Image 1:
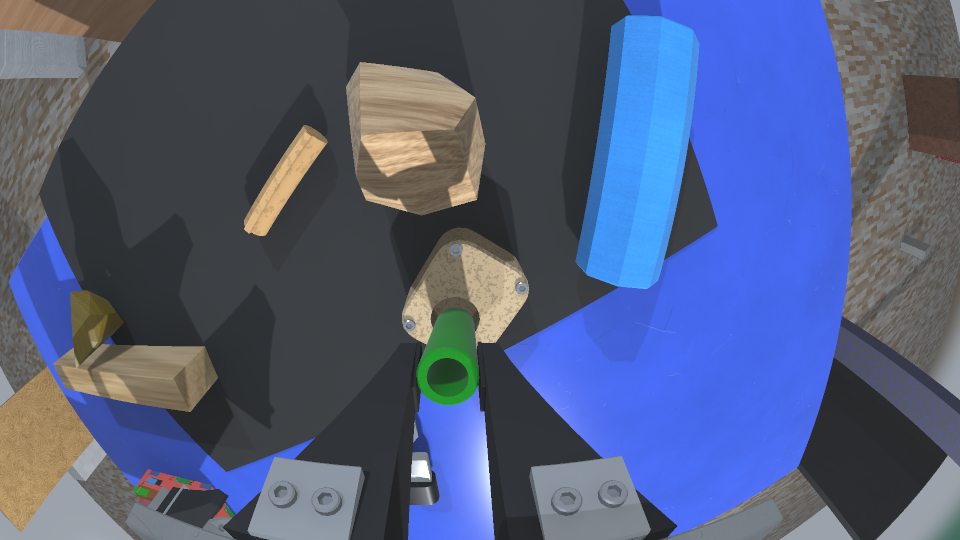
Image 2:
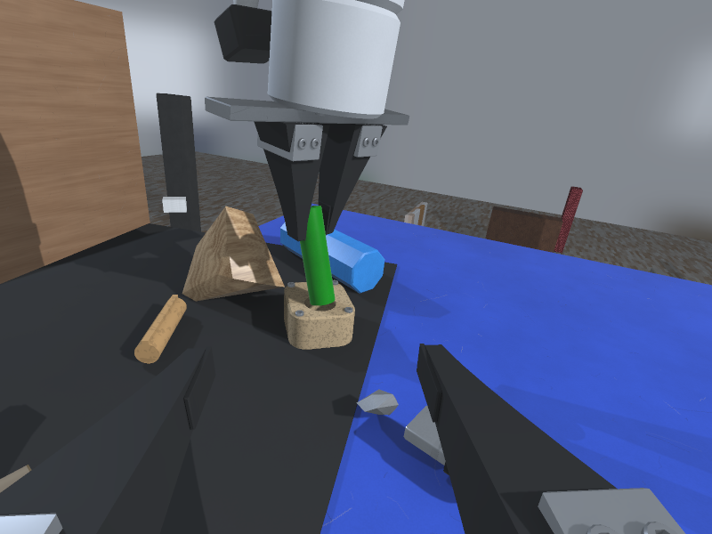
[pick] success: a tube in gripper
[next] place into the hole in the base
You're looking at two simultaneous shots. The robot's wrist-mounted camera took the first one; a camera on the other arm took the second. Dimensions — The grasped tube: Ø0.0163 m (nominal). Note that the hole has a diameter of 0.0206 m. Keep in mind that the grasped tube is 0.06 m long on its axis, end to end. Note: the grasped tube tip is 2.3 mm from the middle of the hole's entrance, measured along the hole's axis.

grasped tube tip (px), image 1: [454, 326]
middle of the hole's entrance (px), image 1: [455, 319]
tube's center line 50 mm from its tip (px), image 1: [449, 365]
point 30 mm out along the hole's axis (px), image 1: [454, 359]
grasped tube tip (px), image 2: [322, 301]
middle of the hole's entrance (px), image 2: [320, 302]
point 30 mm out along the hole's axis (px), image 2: [322, 260]
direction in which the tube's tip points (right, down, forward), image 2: [0.13, 0.96, 0.25]
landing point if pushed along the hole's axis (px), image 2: [322, 304]
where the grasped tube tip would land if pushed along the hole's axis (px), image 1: [455, 324]
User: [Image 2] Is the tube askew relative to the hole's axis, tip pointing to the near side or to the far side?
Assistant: near side
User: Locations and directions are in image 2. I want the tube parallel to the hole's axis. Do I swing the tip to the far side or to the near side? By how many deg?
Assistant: far side, 10.5°
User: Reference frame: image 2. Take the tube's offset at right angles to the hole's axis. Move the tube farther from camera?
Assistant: Yes
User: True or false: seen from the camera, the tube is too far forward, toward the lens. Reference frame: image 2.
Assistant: True
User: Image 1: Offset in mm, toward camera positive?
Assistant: -2 mm
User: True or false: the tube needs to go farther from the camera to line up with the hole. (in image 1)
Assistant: False
